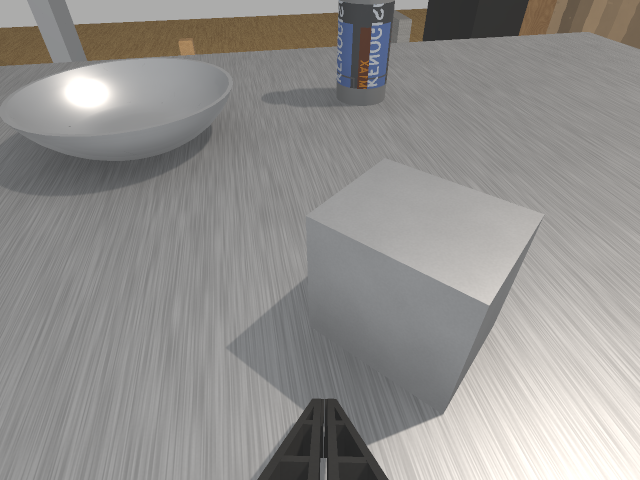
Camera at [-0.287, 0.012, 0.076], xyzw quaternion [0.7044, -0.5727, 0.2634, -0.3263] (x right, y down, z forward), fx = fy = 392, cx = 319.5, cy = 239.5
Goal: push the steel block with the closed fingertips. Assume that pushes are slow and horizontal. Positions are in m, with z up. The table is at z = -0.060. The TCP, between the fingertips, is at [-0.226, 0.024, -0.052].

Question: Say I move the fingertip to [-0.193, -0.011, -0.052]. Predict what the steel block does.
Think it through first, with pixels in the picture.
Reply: The push goes from [324, 412] to [432, 347].
In the picture, it goes mostly right.
The center of mass is at [412, 277]. Projected to the push's height, it's at [404, 312].
The push's line passes below the center of mass.
Pushing right, below the center of mass, turns it counterclockwise.
Answer: It slides, and turns counterclockwise by about 25° (seen from above).

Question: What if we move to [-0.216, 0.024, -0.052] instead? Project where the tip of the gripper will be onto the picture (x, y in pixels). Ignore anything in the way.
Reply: [330, 383]

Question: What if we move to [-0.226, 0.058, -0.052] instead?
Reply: [227, 393]
